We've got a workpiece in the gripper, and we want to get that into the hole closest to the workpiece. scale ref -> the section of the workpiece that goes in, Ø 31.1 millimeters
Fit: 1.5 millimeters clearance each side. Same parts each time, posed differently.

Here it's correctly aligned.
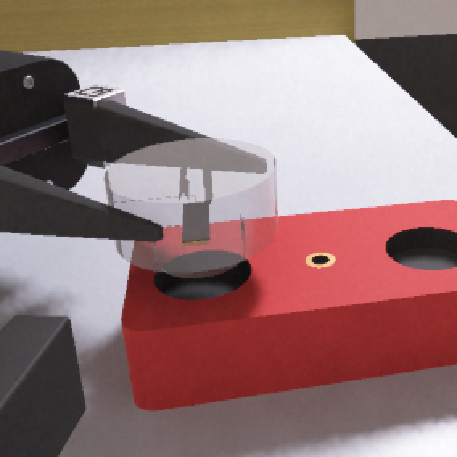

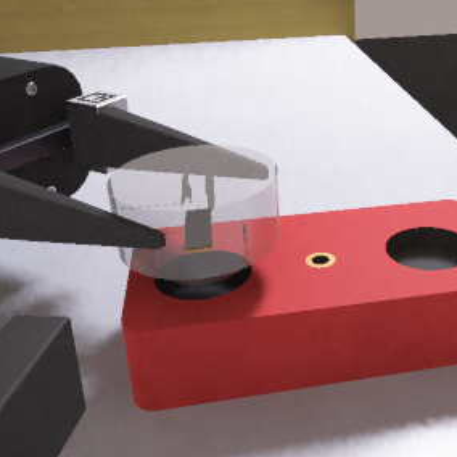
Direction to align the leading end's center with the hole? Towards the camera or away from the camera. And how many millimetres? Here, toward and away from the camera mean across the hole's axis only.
Towards, 0.6 mm

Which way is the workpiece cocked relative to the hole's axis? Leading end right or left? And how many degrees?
0 deg

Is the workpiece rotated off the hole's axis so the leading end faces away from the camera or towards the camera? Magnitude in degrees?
0 deg
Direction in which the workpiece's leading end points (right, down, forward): [0.00, 0.92, 0.38]
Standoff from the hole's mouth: 4.2 mm

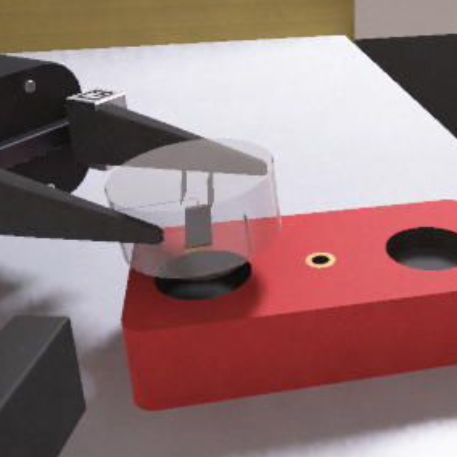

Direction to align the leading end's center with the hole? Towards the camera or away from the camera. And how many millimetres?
Towards, 2.3 mm

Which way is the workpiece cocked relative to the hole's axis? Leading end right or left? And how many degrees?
Right, 5 deg

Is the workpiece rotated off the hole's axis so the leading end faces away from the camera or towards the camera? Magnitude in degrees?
Away, 2 deg
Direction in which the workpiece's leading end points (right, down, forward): [0.06, 0.90, 0.43]
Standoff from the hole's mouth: 5.3 mm

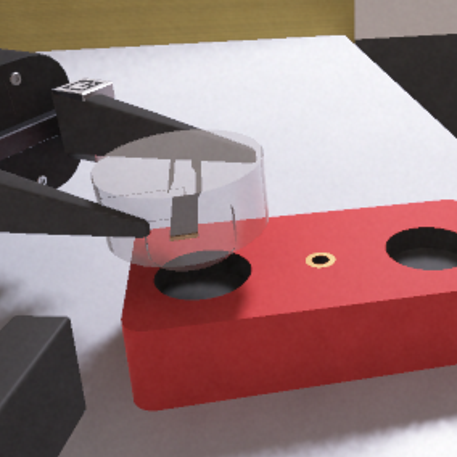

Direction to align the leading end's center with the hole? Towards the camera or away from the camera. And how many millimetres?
Towards, 2.1 mm

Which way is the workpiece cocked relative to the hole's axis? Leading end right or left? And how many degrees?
Right, 3 deg

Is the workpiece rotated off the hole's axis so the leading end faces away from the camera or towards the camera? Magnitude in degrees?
Away, 1 deg
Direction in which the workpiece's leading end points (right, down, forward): [0.03, 0.91, 0.41]
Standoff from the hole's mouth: 9.6 mm

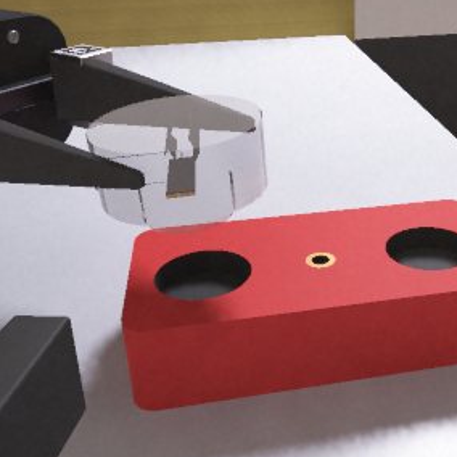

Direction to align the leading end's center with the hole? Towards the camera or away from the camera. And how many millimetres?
Towards, 1.6 mm

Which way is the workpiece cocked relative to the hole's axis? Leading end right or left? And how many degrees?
Right, 2 deg

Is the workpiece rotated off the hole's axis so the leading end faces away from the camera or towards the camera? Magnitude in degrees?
0 deg
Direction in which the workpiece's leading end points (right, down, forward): [0.03, 0.92, 0.39]
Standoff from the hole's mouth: 23.4 mm

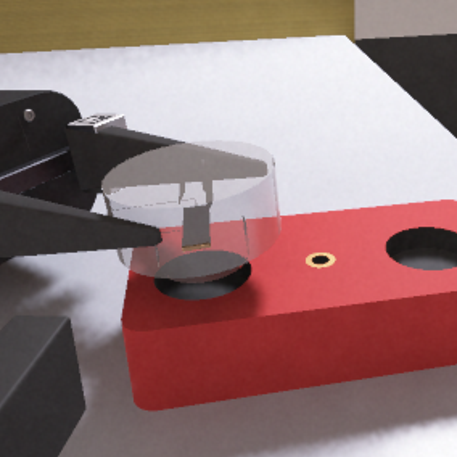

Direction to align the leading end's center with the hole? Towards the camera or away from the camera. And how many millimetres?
Away, 3.3 mm

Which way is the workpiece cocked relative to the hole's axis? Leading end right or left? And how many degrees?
Right, 3 deg
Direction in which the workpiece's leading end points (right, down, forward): [0.05, 0.92, 0.39]
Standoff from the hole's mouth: 7.2 mm

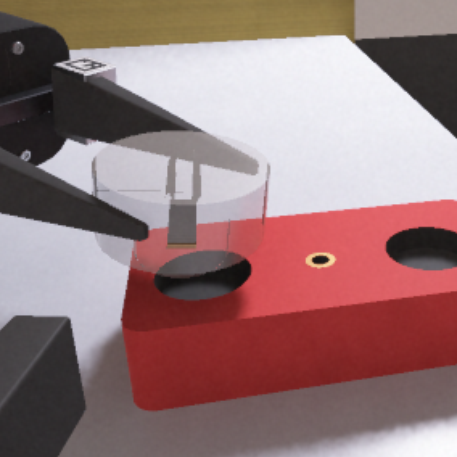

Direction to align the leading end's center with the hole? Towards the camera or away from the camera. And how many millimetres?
Away, 3.4 mm

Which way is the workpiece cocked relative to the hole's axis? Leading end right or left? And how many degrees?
Left, 7 deg

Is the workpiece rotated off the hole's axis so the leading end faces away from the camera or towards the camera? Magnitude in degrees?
Away, 4 deg
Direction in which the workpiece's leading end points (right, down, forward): [-0.14, 0.90, 0.40]
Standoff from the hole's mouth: 11.1 mm

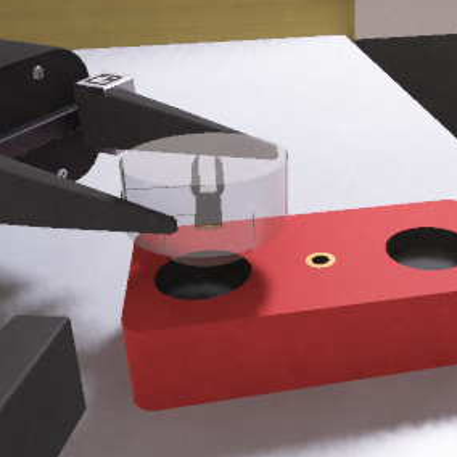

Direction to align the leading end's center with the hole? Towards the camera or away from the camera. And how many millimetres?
Towards, 2.0 mm

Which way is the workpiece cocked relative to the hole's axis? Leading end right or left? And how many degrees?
Left, 2 deg

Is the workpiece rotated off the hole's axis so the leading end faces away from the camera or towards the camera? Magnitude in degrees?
Towards, 3 deg
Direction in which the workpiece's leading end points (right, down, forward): [-0.03, 0.94, 0.33]
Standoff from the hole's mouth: 9.1 mm
